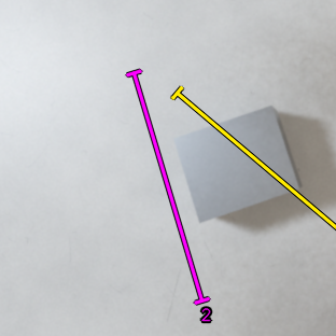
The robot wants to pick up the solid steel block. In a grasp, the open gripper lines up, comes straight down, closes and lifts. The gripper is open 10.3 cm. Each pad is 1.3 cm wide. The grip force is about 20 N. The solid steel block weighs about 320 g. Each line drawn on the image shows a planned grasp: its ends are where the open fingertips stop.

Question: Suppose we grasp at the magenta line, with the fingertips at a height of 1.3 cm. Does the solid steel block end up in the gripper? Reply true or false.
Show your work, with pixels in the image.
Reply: Open fingertips: (133, 73) and (202, 300)
Way in: clear.
Between the pads: nothing. They close 0.5 cm to the side of it.
Answer: false
